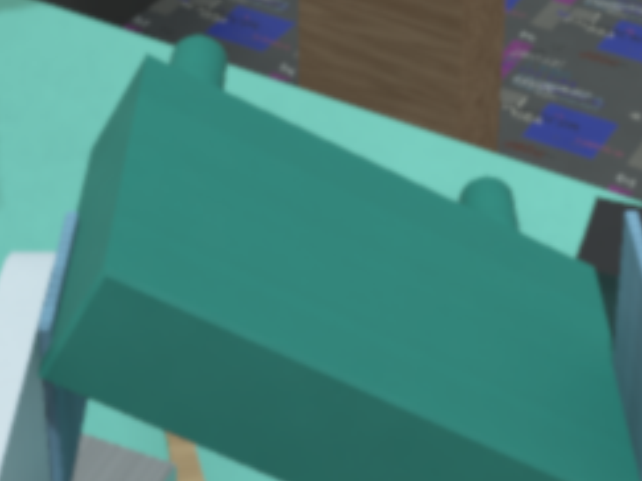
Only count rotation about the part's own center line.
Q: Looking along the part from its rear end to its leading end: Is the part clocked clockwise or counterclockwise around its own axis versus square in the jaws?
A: clockwise

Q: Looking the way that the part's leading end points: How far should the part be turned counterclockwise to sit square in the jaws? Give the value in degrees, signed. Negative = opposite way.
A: +29.0

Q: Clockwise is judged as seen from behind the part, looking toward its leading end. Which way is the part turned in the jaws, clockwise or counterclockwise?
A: clockwise
